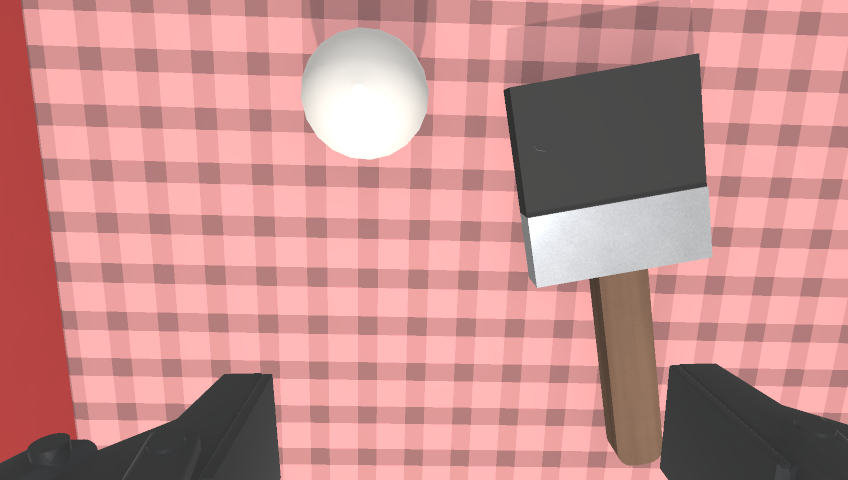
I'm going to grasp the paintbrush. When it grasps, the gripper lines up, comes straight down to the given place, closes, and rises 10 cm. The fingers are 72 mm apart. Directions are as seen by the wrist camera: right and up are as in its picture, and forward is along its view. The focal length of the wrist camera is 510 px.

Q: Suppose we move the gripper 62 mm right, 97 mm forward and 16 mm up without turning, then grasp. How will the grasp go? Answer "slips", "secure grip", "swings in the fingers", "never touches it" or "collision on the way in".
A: secure grip

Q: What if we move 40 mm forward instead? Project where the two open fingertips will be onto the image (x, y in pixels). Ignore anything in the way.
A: (321, 370) and (592, 364)

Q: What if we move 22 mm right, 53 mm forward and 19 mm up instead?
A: (406, 293) and (654, 288)

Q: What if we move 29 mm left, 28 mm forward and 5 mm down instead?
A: (188, 402) and (487, 396)

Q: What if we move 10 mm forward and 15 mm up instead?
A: (291, 335) and (640, 328)

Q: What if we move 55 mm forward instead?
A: (331, 358) and (576, 352)
